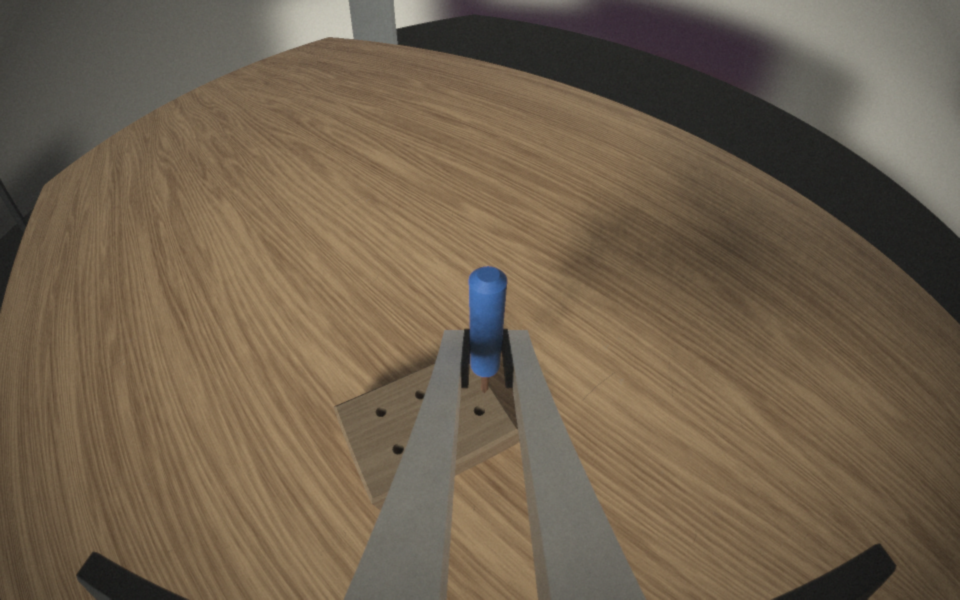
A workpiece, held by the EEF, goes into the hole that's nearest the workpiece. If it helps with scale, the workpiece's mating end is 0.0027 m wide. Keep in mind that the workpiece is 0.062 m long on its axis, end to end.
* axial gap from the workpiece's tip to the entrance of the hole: 9 mm
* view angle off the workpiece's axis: 27°
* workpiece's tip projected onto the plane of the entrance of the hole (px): (484, 403)
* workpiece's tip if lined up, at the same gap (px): (479, 400)
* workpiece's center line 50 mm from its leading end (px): (487, 306)
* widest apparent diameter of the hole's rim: 12 px
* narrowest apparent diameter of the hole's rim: 10 px
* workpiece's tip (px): (484, 393)
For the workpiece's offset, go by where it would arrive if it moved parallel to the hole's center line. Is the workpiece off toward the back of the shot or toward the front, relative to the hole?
Toward the back
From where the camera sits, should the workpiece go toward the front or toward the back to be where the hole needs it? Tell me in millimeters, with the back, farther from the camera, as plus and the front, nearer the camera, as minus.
-3 mm
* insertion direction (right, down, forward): [0.00, 0.65, 0.76]
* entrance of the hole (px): (479, 410)
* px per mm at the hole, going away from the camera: 2.4
